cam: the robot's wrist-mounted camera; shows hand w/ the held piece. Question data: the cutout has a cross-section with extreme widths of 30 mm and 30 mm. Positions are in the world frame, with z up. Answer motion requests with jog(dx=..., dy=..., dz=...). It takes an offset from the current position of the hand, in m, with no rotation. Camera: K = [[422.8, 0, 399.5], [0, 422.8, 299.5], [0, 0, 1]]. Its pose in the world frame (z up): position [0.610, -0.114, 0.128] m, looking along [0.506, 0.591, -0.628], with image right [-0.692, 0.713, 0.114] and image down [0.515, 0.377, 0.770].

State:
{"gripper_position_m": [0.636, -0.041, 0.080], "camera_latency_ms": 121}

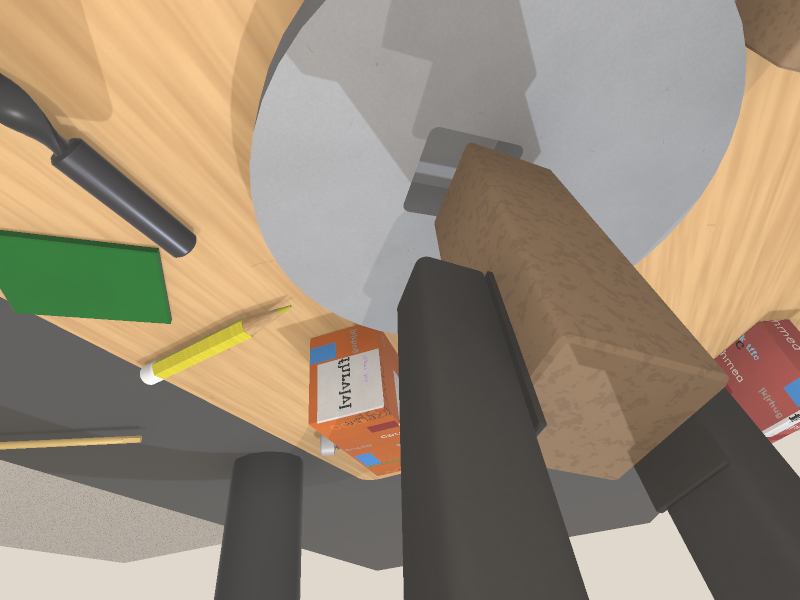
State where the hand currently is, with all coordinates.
[0.636, -0.041, 0.080]
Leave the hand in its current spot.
jog(dx=0.000, dy=0.000, dz=0.000)
